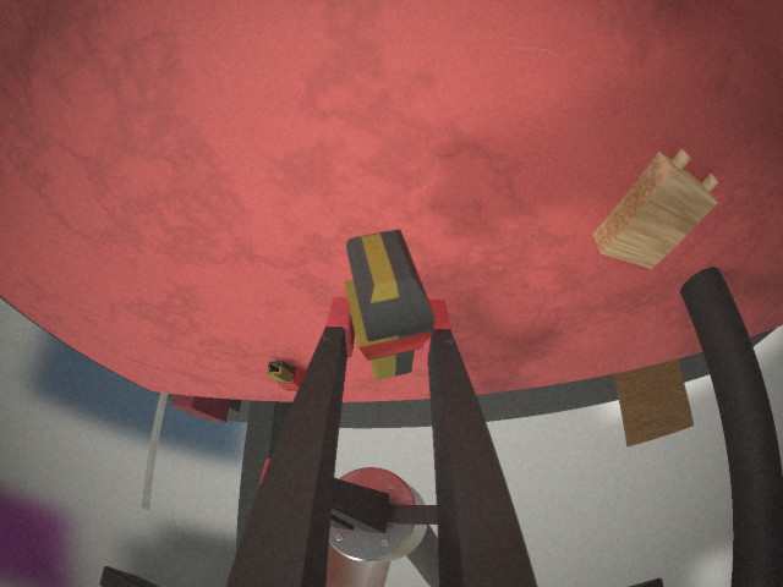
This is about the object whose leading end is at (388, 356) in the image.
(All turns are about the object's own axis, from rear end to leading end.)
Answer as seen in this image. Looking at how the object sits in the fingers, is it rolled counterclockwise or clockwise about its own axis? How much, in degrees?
15° counterclockwise
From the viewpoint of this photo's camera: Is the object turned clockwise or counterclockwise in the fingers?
Counterclockwise
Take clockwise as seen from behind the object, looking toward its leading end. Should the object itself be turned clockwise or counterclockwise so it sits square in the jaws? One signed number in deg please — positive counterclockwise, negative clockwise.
-15
